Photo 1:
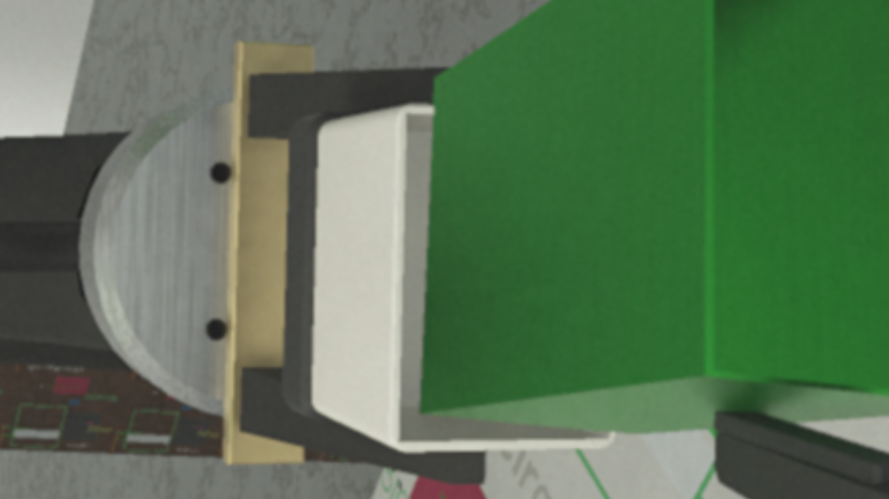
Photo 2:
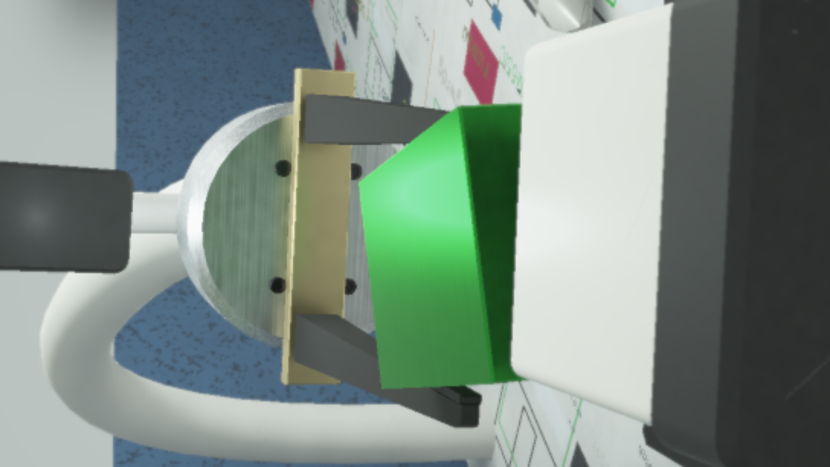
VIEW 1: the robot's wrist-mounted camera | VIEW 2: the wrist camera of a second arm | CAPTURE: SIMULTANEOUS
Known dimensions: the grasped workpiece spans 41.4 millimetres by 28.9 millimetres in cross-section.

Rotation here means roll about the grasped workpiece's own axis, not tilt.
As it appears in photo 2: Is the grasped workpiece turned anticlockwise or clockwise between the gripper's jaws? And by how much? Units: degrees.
6° anticlockwise
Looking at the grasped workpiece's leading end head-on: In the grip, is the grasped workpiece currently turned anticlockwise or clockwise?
Anticlockwise
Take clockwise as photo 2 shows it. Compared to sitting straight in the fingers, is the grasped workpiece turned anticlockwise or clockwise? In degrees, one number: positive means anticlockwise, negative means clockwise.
6
